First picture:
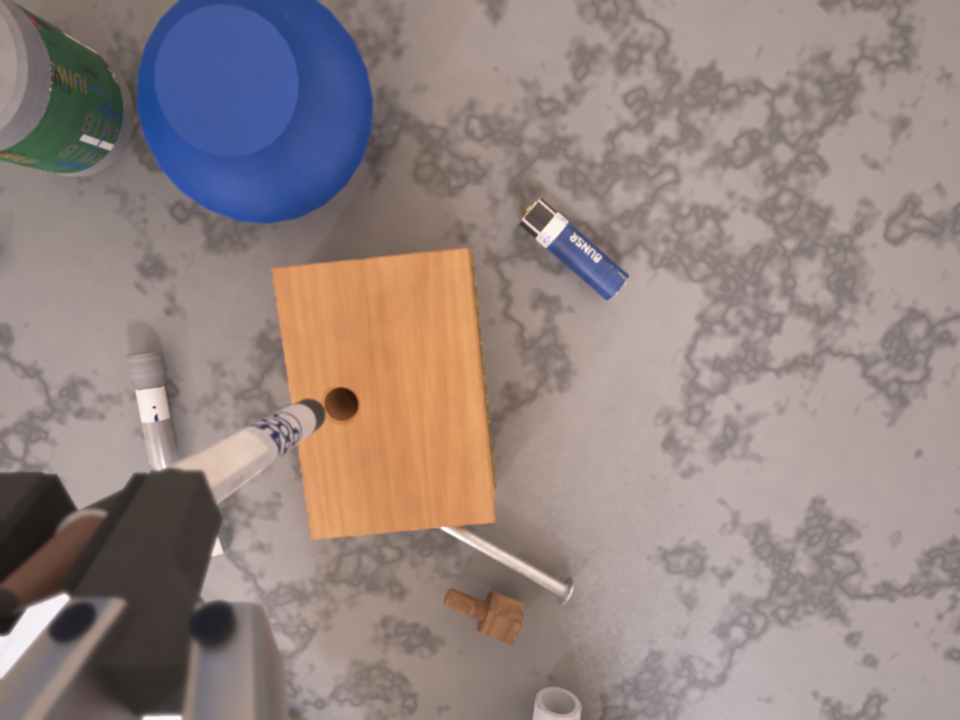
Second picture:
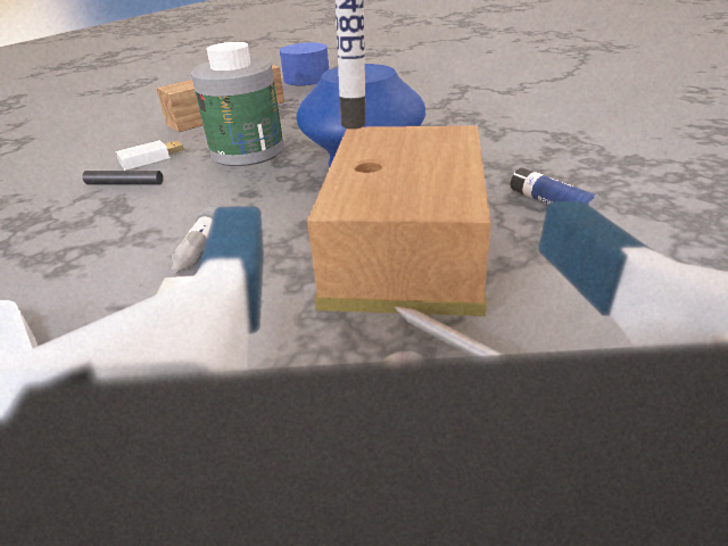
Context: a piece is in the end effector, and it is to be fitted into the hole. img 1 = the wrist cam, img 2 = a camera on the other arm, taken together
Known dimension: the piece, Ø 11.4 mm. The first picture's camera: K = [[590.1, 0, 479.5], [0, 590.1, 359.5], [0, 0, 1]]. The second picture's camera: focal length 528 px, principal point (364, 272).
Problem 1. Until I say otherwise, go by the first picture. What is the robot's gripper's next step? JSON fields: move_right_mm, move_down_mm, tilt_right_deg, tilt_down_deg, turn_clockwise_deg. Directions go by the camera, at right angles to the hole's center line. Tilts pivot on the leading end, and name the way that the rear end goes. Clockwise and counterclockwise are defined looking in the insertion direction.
{"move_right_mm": 6.1, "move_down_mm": 0.7, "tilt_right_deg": -1, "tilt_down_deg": 4, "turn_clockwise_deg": 0}
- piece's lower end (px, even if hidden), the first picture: (309, 414)
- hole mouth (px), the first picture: (340, 404)
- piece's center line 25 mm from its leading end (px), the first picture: (287, 428)
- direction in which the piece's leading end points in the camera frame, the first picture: [-0.02, -0.07, 1.00]
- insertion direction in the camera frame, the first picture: [0.01, -0.14, 0.99]
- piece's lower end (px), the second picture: (353, 126)
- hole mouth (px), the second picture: (368, 165)
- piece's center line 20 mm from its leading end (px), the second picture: (351, 80)
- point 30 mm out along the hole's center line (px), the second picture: (364, 102)
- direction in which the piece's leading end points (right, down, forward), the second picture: [0.02, 0.85, 0.53]
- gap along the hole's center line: 19 mm
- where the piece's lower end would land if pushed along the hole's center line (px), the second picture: (356, 164)
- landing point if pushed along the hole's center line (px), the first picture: (324, 403)
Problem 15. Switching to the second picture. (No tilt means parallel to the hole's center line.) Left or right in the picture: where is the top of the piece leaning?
Right
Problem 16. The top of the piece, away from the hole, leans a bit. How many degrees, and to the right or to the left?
2° to the right
